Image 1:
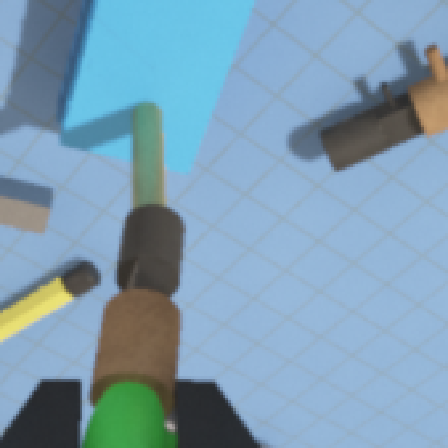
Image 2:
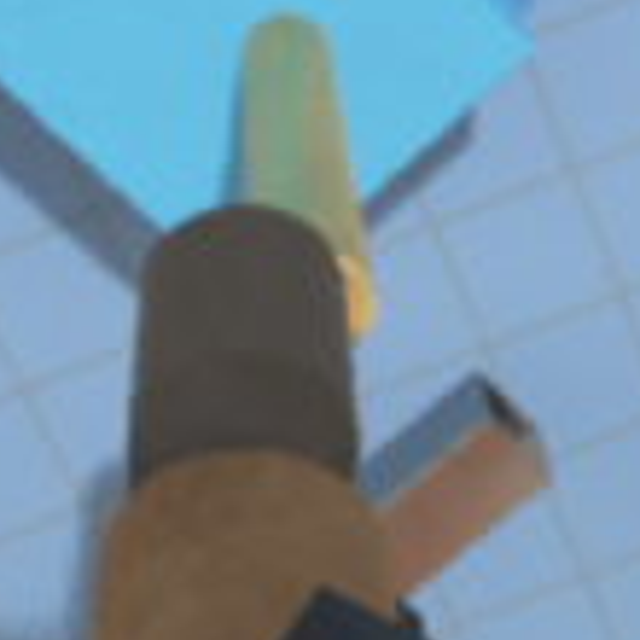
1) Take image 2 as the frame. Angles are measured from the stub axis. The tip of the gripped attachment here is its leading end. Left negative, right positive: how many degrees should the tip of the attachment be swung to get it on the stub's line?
-2°

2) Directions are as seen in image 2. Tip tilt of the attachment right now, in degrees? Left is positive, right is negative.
-2°

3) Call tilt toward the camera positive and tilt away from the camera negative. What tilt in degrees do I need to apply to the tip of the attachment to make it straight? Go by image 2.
-6°

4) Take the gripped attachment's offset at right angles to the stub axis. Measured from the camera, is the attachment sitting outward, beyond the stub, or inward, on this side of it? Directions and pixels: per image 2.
Inward

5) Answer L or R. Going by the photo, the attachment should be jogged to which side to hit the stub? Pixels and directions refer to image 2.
R

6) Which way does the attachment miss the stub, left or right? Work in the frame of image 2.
left
